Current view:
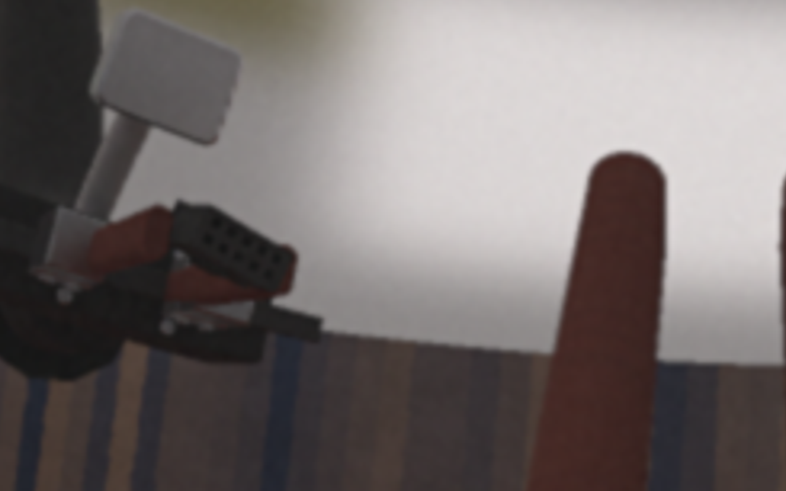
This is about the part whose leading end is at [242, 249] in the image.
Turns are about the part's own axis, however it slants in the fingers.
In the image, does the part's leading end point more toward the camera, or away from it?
Toward

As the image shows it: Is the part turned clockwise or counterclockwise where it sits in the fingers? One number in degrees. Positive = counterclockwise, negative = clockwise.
-13

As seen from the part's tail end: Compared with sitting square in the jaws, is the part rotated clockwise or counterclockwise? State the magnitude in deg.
Counterclockwise, 13°

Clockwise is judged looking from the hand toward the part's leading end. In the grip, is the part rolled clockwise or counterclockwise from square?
Counterclockwise
